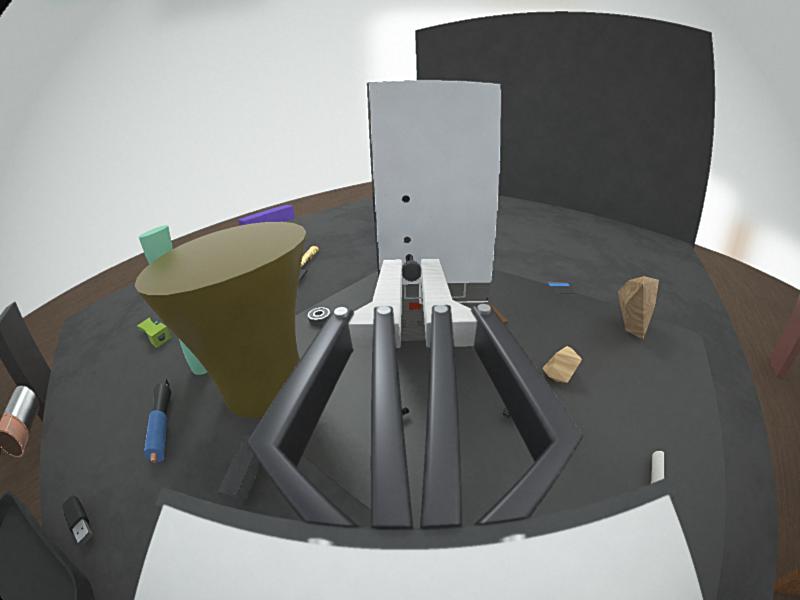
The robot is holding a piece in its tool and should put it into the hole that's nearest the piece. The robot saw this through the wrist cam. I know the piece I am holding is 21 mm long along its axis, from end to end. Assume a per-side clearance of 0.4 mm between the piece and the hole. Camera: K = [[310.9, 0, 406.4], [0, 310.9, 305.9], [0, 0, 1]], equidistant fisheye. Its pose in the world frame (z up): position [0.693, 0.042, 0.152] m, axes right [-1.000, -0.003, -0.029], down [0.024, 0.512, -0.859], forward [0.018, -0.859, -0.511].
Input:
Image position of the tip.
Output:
(409, 257)
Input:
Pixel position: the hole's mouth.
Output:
(407, 240)
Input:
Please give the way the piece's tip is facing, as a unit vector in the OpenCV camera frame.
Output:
[-0.05, -0.49, 0.87]
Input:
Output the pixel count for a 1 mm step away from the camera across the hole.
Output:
1.6
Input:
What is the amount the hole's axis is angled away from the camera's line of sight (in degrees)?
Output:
19
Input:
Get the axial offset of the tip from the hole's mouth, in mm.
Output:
26.0
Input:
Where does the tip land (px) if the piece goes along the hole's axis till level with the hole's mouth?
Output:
(409, 241)
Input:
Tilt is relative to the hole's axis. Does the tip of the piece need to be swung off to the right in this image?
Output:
Yes.
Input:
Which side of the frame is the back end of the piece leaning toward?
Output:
Right
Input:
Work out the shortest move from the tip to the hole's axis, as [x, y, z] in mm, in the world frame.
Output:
[1.1, 0.0, 0.7]
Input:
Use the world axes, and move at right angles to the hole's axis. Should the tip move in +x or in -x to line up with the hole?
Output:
+x
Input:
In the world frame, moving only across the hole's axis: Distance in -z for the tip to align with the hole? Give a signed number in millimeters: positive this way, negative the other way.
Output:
-0.7
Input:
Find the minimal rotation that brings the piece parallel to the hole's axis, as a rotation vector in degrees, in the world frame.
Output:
[-1, 0, -3]
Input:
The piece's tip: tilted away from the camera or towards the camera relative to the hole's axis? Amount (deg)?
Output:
2 deg away
